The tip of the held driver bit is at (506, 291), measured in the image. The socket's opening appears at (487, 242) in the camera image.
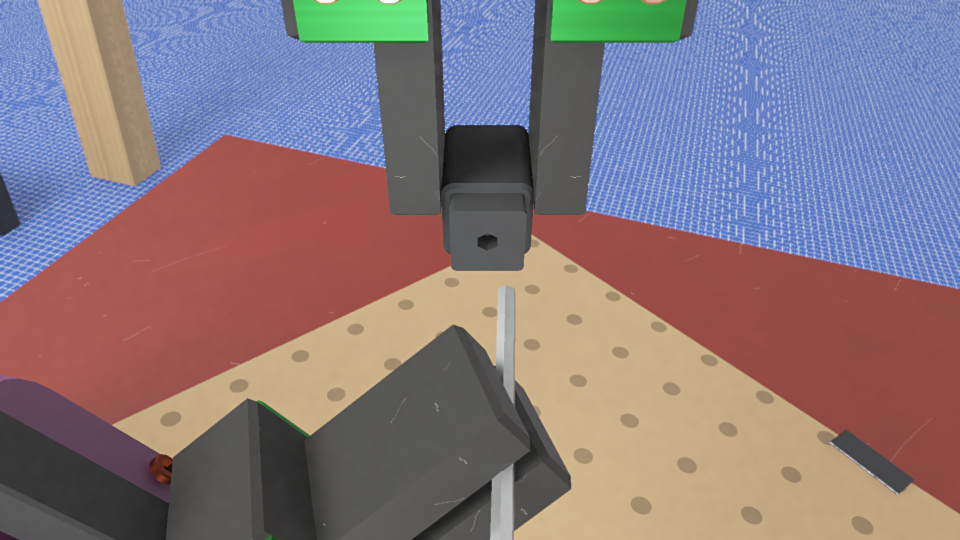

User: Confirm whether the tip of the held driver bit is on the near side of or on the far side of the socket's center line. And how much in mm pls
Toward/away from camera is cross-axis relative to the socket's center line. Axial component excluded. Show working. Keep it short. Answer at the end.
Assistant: Tip at (506, 291), socket at (487, 242)
Gap along the axis ≈ 0.2 mm
Pushed straight in, it lands at (506, 290)
Its miss has a component of 48.7 px to the far side
Scale that way ≈ 4.38 px/mm
Offset = 48.7 / 4.38 = 11.1 mm
Answer: 11.1 mm to the far side
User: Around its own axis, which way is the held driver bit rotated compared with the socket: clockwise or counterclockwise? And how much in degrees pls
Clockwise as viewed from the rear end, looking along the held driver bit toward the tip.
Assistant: 10° counterclockwise
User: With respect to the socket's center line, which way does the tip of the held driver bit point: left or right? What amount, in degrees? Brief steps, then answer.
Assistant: Tip at (506, 291)
30 mm back along its center line: (504, 434)
If it were straight, that would be at (512, 437)
The difference has a component of 8.4 px left
At about 7.01 px/mm, that's 8.4 / 7.01 = 1.2 mm
Its rear end leans asin(1.2 / 30) = 2° that way, so its tip points right
Answer: 2° right
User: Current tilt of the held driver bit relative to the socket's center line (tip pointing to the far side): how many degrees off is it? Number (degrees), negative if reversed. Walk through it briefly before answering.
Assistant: Tip at (506, 291)
30 mm back along its center line: (504, 434)
If it were straight, that would be at (512, 437)
The difference has a component of 2.6 px to the near side
At about 4.07 px/mm, that's 2.6 / 4.07 = 0.6 mm
Its rear end leans asin(0.6 / 30) = 1° that way, so its tip points to the far side
Answer: 1
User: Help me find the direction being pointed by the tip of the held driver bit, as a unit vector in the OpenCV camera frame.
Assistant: [0.04, -0.66, 0.75]
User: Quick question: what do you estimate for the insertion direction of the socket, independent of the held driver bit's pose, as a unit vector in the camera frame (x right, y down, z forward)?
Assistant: [0.00, -0.68, 0.74]
